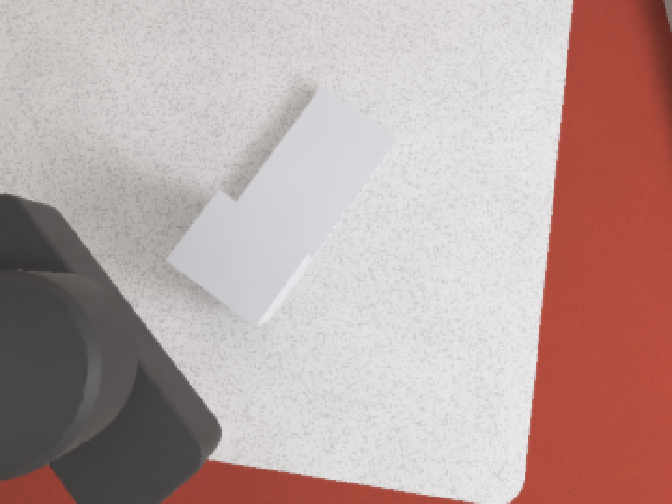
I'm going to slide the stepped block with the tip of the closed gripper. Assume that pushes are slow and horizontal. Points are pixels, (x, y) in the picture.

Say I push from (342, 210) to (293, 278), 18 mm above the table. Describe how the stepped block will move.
It slides, and turns clockwise by about 25° (seen from above).
